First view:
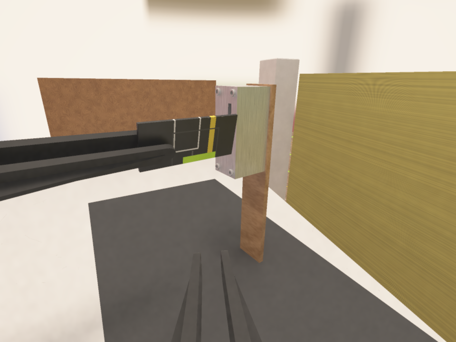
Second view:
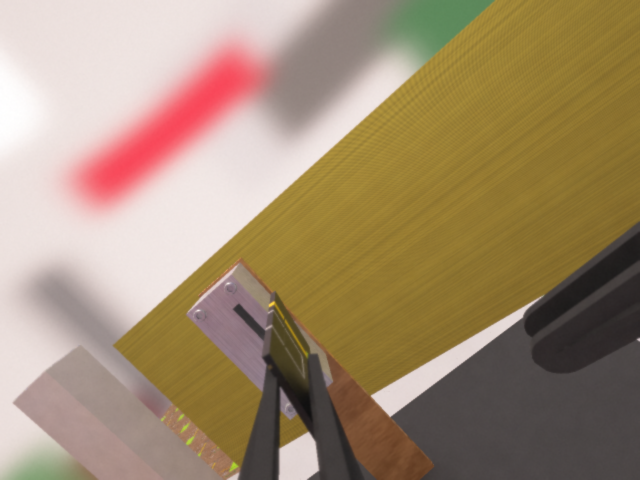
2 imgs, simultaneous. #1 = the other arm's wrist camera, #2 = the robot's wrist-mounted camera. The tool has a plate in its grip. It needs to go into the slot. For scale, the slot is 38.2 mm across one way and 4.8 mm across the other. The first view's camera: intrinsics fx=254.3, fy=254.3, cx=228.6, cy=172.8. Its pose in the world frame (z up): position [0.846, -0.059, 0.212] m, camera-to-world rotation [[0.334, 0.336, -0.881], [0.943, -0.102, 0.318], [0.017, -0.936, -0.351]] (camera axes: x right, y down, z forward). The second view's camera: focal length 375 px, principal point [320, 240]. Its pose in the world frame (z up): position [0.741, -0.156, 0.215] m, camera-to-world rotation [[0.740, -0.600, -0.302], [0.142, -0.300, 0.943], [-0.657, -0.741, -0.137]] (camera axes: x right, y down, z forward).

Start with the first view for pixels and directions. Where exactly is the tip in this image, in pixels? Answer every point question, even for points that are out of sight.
[233, 134]
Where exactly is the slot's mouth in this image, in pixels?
[229, 124]
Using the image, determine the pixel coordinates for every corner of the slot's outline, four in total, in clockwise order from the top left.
[228, 103], [231, 103], [230, 145], [227, 144]
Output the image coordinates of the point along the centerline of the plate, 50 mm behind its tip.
[181, 142]
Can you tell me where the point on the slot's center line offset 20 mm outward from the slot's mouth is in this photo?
[211, 126]
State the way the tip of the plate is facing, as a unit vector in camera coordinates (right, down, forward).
[0.79, -0.20, 0.57]
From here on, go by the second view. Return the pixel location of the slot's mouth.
[259, 330]
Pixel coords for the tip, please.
[290, 320]
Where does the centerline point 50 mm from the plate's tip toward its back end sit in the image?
[292, 358]
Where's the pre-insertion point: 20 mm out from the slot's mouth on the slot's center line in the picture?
[256, 343]
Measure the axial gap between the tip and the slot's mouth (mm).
9.6 mm
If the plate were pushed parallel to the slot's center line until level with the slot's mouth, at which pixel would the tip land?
[290, 314]
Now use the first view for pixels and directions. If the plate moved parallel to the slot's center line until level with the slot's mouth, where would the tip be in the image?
[242, 133]
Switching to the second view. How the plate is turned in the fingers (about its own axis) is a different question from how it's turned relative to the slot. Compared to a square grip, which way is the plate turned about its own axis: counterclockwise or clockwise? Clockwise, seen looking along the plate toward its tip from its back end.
counterclockwise
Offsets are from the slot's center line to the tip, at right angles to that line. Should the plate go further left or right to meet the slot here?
left
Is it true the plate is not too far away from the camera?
Yes
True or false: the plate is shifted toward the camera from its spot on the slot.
True
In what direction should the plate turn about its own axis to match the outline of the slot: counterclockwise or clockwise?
counterclockwise
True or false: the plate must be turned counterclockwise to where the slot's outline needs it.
True
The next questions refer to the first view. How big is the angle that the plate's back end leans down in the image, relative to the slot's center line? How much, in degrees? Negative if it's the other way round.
0
